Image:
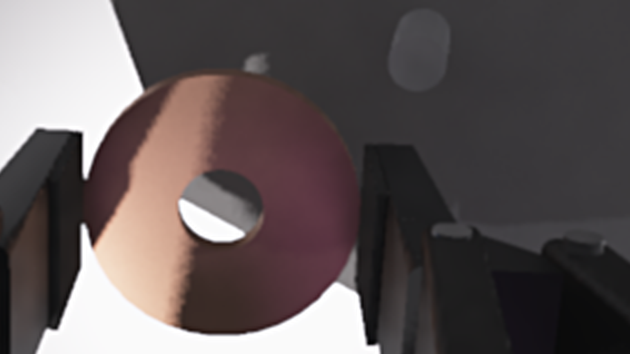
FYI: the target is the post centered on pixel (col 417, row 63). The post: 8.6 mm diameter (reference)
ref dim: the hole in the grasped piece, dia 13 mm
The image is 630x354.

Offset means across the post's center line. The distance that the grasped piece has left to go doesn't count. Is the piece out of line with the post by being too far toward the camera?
No
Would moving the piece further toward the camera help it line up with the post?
Yes
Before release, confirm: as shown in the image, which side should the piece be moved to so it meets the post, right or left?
Right
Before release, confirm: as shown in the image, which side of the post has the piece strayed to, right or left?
Left
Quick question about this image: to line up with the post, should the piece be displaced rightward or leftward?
It should be displaced rightward.
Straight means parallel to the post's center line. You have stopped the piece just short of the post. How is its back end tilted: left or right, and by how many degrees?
Right, 8°
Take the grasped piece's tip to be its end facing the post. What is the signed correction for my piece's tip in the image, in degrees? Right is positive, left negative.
8°
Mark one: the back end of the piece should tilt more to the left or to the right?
left
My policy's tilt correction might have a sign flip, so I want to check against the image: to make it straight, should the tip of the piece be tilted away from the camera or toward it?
The tip should be tilted toward the camera.
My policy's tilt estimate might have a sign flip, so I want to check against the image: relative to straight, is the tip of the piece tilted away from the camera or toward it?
The tip is tilted away from the camera.
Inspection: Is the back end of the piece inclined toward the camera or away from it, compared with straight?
The back end is inclined 6° toward the camera.
